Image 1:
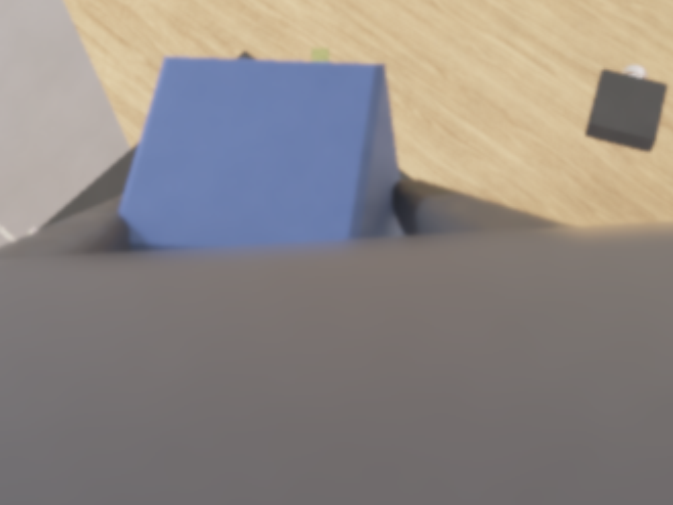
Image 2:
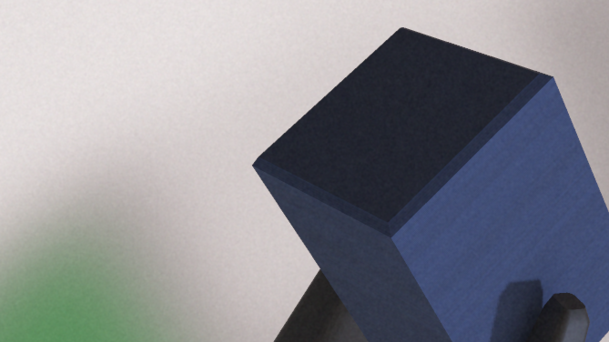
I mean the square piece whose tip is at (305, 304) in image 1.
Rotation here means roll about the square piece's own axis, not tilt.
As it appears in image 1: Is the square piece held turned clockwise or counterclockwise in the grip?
clockwise
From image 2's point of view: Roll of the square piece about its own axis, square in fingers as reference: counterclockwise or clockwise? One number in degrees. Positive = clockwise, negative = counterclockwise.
-13
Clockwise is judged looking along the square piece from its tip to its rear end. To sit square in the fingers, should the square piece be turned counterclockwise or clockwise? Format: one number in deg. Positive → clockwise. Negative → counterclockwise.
13
